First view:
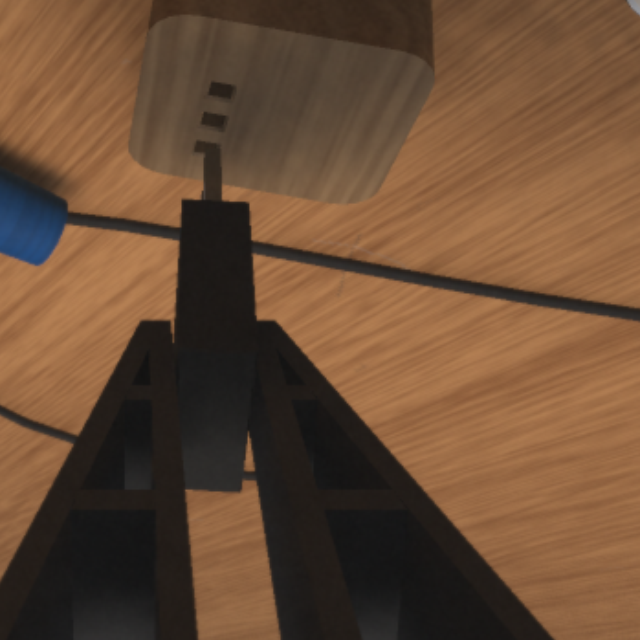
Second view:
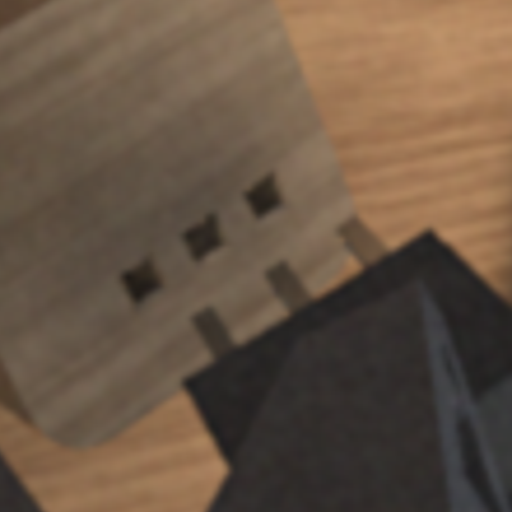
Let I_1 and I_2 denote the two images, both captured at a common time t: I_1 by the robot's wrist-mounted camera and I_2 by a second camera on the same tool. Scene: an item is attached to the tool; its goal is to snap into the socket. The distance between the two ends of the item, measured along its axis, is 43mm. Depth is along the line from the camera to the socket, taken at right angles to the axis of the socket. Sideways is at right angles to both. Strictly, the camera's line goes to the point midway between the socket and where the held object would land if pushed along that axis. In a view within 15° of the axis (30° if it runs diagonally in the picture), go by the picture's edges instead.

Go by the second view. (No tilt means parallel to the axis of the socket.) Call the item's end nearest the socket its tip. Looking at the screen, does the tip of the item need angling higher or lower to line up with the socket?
Lower
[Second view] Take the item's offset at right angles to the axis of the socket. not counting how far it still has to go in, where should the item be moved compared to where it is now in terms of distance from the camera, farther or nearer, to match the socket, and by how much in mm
farther, 1.2 mm
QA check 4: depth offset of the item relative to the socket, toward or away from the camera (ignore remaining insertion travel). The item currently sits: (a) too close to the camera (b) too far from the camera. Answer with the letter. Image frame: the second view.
a
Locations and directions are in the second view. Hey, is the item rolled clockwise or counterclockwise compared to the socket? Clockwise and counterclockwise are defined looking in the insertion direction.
counterclockwise
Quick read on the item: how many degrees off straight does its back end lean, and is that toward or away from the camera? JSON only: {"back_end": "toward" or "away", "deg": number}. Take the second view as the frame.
{"back_end": "toward", "deg": 14.2}
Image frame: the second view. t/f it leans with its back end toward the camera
true
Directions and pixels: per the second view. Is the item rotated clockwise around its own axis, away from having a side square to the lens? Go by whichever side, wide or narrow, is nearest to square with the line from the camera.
yes
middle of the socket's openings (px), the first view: (212, 122)
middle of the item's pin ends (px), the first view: (208, 197)
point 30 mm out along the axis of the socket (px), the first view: (192, 287)
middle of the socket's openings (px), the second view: (206, 240)
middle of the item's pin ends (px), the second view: (279, 275)
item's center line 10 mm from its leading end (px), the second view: (309, 316)
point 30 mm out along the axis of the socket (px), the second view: (387, 315)
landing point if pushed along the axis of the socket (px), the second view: (195, 240)
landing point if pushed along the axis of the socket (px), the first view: (218, 119)
